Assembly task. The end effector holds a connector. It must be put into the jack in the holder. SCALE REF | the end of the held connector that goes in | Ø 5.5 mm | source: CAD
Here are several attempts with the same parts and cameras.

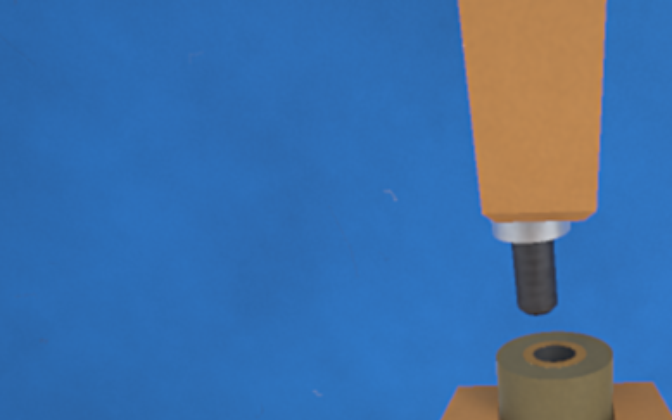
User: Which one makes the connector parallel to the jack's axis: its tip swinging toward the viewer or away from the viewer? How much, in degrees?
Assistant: Toward, 3°

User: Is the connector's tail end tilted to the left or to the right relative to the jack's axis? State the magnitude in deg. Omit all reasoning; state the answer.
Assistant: Left, 3°

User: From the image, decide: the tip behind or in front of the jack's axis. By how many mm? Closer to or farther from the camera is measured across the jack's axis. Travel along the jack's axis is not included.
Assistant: 0 mm

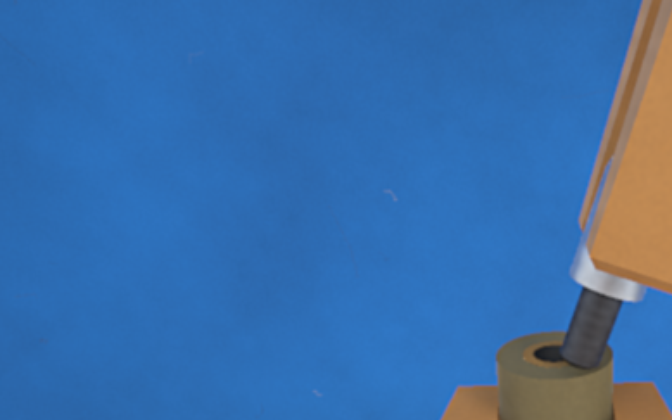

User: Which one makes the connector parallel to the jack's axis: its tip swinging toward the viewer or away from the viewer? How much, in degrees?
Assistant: Away, 5°

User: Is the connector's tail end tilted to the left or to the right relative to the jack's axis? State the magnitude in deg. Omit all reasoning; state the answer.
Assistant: Right, 19°

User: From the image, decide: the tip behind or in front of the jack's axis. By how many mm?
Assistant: In front, 5 mm

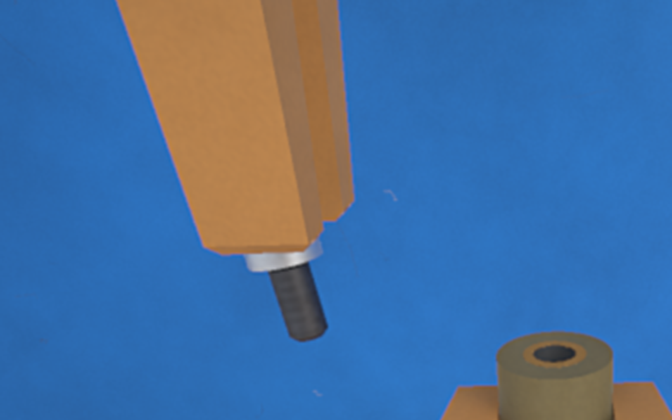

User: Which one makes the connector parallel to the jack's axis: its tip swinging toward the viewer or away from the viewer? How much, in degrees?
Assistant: Away, 4°

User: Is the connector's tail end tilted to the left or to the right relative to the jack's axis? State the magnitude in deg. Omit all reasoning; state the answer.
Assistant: Left, 7°

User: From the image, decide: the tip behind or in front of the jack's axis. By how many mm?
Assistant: Behind, 8 mm

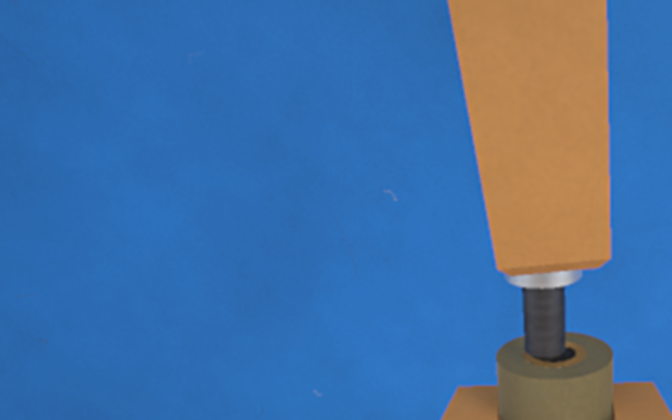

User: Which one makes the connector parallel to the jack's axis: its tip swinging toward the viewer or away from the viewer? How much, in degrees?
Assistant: Toward, 1°

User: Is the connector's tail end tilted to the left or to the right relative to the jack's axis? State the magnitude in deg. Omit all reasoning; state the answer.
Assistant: 0°

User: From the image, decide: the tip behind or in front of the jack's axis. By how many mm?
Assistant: In front, 4 mm

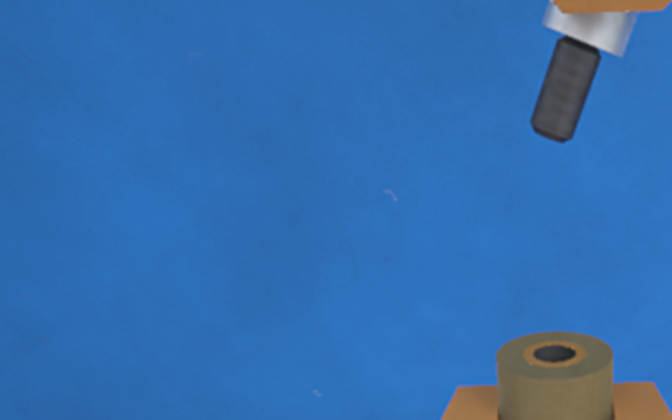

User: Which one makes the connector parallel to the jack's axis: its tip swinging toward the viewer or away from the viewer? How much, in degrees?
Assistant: Away, 1°

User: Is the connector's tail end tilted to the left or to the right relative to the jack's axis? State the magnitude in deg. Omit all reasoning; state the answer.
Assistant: Right, 22°

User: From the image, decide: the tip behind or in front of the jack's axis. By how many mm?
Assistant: 0 mm

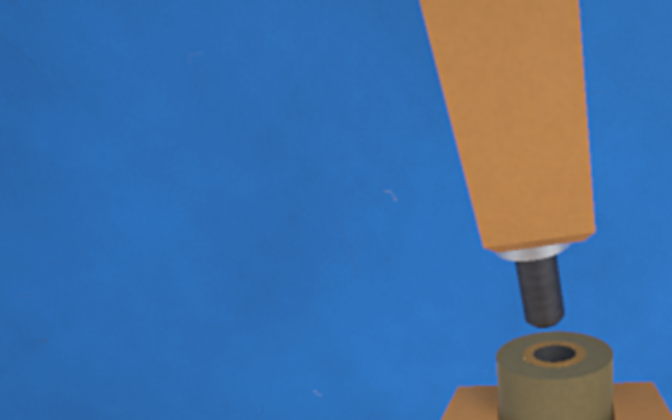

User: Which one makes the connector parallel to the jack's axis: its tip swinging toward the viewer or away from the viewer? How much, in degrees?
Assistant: Toward, 6°

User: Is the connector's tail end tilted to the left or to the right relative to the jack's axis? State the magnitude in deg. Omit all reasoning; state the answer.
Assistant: Left, 7°

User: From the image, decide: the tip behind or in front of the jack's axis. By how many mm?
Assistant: 0 mm

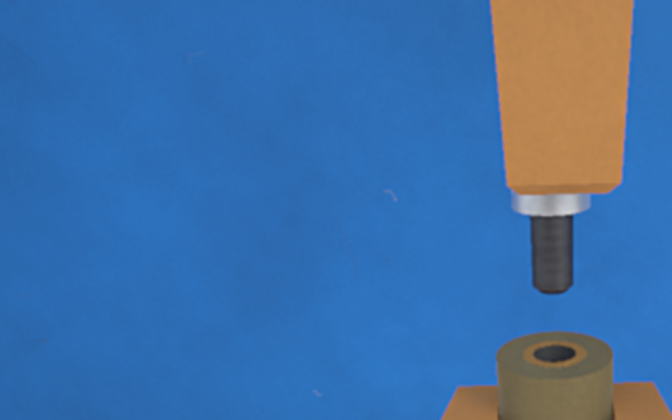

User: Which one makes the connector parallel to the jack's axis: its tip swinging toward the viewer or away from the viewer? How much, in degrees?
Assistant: 0°

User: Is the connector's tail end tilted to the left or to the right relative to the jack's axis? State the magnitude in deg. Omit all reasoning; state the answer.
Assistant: 0°

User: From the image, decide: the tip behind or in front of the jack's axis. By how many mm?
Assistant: 0 mm
